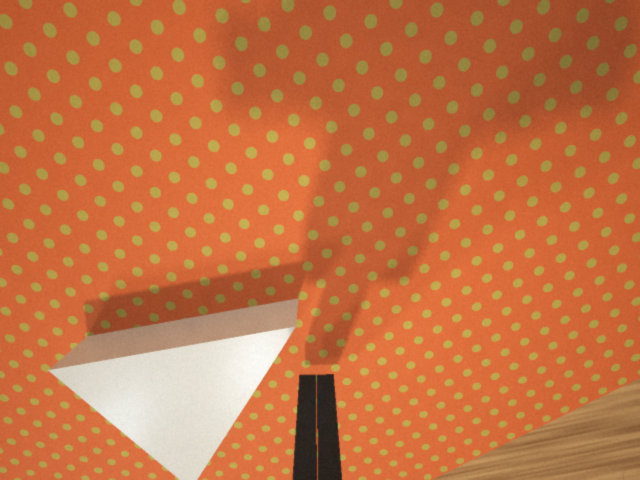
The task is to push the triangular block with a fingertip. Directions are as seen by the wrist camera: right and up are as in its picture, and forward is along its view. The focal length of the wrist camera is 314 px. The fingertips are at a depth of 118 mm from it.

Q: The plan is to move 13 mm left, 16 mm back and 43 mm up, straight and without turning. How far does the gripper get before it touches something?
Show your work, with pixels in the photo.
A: Path of the gripper's tip: (316, 383) to (274, 272)
Height above the table: 8 mm to 10 mm
After 19 mm, a finger hits the triangular block at (283, 333).
Answer: About 19 mm

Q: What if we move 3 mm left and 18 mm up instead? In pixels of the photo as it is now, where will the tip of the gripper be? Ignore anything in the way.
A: (309, 335)
